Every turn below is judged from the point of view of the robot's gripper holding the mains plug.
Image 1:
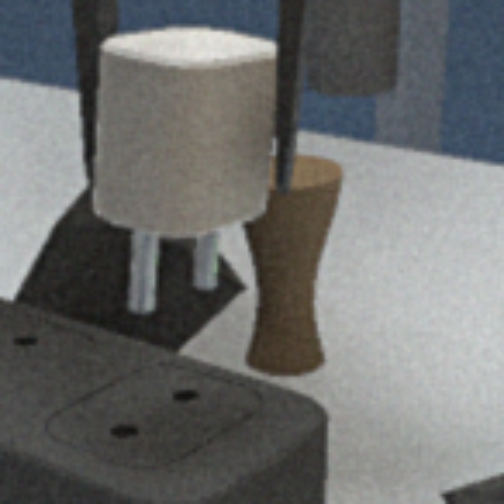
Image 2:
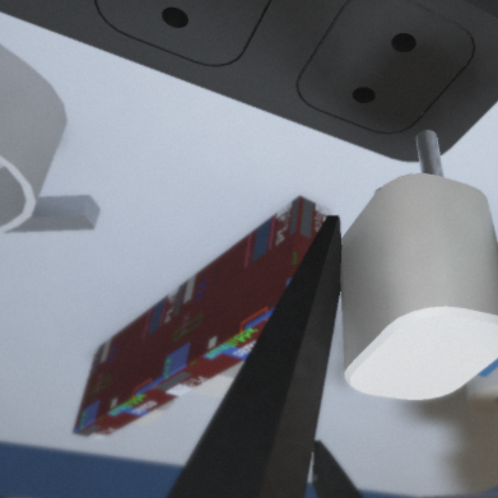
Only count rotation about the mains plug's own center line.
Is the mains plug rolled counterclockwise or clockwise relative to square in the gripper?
clockwise
